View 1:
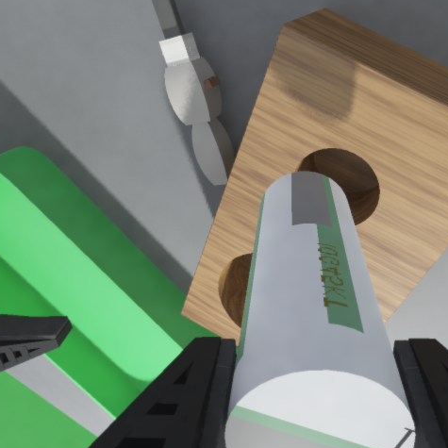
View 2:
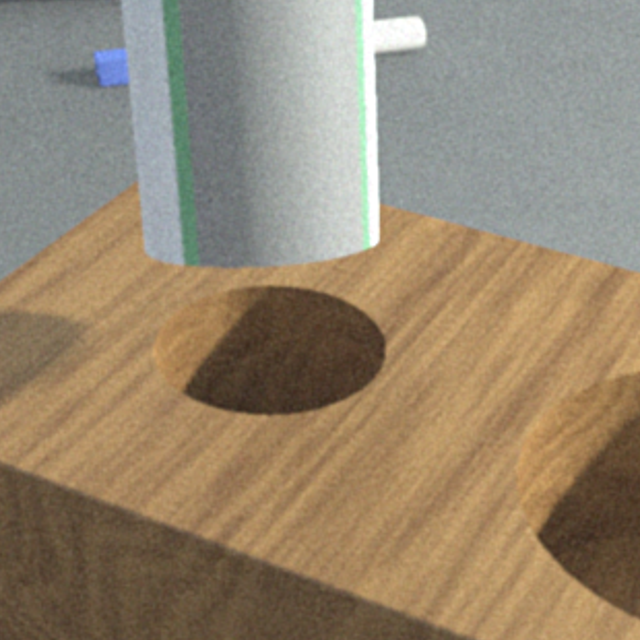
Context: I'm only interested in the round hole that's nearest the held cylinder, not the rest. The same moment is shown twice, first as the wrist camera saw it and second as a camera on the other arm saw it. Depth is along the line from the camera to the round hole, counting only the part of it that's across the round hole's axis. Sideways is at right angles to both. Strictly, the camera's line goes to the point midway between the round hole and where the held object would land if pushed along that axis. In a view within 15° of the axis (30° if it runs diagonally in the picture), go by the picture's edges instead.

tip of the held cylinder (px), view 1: (304, 213)
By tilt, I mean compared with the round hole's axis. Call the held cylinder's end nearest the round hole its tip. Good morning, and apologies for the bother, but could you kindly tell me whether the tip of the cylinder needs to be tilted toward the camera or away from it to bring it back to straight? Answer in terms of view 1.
Toward
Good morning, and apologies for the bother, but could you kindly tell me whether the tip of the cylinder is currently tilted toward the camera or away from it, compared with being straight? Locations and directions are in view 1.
Away
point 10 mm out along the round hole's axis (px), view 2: (269, 274)
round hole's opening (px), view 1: (334, 189)
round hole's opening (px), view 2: (270, 346)
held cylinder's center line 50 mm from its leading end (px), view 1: (311, 329)
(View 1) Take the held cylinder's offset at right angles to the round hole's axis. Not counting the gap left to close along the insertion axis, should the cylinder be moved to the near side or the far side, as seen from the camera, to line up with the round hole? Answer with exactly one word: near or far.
near
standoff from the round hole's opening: 17 mm
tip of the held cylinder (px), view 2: (261, 242)
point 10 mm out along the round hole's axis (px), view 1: (327, 204)
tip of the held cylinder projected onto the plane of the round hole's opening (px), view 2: (264, 370)
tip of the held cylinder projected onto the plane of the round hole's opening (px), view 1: (318, 187)
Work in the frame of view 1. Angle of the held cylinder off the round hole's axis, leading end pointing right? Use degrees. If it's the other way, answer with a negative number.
-14
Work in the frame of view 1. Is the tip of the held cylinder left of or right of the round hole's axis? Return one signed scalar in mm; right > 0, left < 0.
-5
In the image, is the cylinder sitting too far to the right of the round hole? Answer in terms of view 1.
No
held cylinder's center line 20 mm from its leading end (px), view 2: (250, 52)
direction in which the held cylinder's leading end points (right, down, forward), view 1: [0.02, -0.42, 0.91]
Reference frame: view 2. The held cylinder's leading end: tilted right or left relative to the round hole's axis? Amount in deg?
right, 2°
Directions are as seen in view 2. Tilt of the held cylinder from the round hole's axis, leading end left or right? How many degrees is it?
right, 2°
